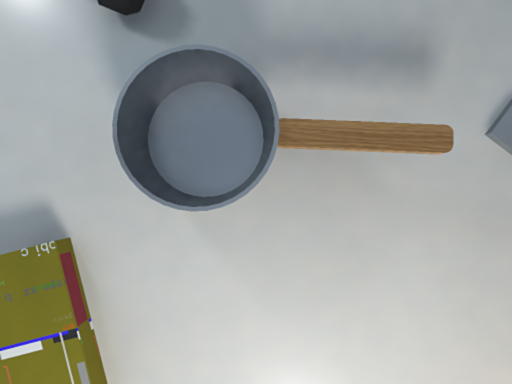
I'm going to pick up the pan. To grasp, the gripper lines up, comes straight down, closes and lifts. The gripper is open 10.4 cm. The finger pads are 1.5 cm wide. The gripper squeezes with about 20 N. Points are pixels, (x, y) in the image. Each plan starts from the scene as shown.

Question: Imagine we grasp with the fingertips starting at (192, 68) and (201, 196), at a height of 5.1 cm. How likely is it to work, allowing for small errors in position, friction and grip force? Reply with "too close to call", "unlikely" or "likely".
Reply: unlikely

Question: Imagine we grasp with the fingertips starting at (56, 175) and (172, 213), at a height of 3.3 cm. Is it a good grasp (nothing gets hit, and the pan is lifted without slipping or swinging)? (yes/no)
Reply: no

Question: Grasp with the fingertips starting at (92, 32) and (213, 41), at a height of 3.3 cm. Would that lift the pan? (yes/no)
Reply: no

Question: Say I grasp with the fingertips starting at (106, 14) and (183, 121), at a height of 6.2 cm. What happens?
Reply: It swings in the fingers, since they grip too far from its center of mass.
